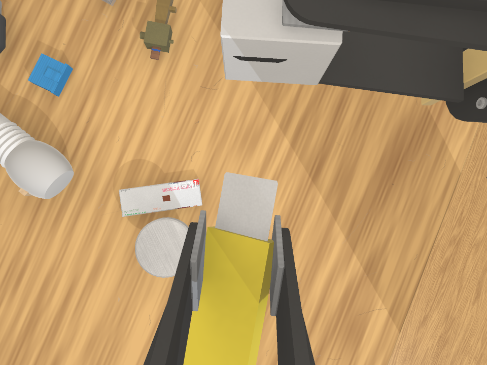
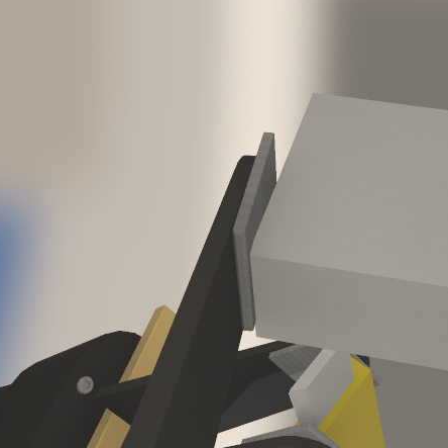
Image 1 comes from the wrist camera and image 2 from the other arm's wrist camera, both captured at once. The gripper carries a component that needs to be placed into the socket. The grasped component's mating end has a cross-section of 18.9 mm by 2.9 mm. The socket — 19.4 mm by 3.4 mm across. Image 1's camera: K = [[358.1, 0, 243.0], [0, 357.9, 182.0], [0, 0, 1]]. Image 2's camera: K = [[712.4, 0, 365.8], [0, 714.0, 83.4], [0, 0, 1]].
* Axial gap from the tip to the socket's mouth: 44 mm
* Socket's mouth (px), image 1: (260, 59)
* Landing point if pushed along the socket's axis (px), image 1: (260, 45)
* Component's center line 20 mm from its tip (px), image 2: (332, 402)
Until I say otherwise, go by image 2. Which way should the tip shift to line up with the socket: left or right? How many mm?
Right, 11 mm
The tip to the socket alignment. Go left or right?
Right
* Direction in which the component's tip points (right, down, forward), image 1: [0.18, -0.98, -0.01]
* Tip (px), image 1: (252, 176)
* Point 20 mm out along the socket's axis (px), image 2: (372, 302)
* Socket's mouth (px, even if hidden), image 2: (376, 232)
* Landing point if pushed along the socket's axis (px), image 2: (319, 222)
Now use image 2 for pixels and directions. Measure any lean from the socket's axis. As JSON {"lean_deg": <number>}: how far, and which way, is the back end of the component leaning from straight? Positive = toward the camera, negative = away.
{"lean_deg": -5}
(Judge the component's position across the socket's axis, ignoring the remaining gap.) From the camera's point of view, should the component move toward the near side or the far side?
Toward the near side.
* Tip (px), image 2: (321, 360)
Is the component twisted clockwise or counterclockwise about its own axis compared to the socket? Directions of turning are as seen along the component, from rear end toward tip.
Counterclockwise
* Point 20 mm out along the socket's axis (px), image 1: (256, 114)
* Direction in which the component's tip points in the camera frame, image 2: [-0.09, -0.75, -0.66]
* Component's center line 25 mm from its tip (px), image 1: (238, 253)
